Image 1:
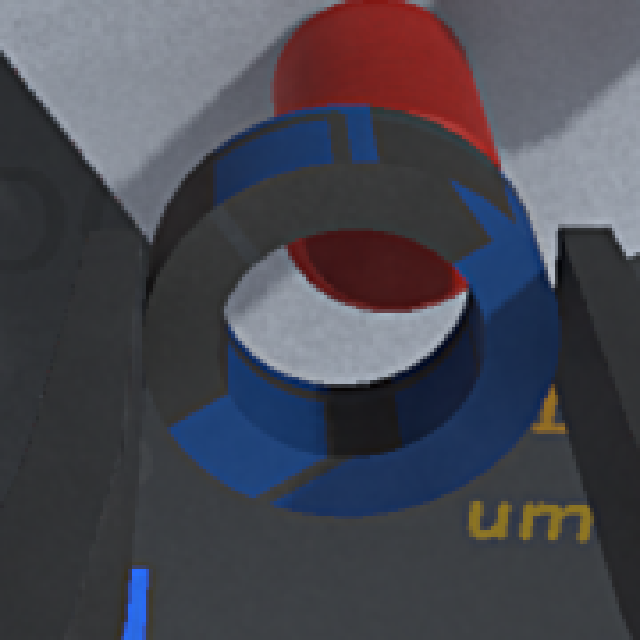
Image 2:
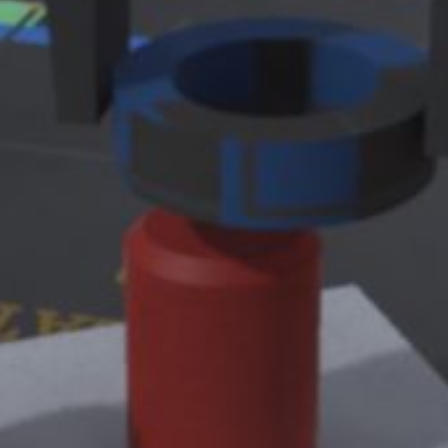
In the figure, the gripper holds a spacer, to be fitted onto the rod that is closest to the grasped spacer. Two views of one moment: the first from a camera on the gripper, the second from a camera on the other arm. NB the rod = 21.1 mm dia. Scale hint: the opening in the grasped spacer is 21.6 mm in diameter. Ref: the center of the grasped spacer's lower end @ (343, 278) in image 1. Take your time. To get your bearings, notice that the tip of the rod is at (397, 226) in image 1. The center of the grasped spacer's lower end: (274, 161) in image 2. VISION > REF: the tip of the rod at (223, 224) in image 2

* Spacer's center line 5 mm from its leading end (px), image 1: (347, 312)
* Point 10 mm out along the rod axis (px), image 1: (409, 290)
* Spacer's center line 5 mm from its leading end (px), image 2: (275, 117)
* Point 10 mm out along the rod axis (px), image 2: (223, 138)
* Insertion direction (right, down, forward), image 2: [0.04, 0.89, 0.46]
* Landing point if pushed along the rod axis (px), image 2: (273, 229)
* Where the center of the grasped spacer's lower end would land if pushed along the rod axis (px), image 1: (337, 228)
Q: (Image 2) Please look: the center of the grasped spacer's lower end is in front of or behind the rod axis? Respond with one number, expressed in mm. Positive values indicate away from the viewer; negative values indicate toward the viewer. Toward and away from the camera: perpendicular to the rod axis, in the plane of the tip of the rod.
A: -1.0
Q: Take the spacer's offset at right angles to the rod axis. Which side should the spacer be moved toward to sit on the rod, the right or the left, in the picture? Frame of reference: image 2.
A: left
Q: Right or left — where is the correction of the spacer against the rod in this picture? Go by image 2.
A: Left
